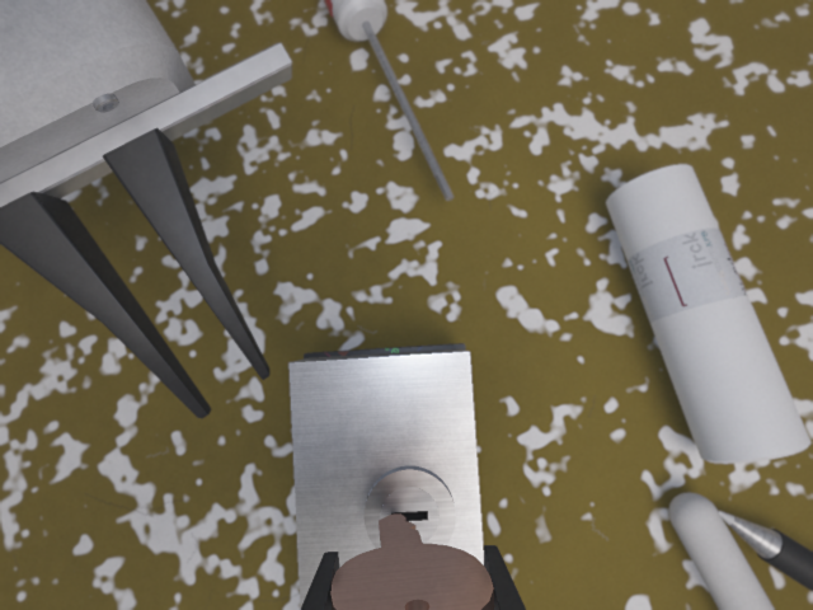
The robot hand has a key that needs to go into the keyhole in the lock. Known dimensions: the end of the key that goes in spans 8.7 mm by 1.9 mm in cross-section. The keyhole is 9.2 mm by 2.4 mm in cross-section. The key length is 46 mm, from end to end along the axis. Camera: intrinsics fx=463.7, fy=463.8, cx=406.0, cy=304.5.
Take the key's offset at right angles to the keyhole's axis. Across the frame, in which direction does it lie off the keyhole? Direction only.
left
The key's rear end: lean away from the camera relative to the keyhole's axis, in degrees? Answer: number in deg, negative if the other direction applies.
-1
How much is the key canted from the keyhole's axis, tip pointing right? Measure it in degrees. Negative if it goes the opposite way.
-7
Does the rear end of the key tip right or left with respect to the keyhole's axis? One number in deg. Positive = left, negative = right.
-7
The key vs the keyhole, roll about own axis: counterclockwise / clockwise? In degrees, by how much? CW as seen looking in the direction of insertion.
clockwise, 1°
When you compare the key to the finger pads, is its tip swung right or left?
left
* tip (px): (395, 518)
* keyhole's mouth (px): (409, 516)
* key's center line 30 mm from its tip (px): (409, 582)
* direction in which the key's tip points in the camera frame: [-0.11, 0.07, 0.99]
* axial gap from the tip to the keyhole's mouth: 2 mm
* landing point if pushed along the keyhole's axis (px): (395, 514)
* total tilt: 7°
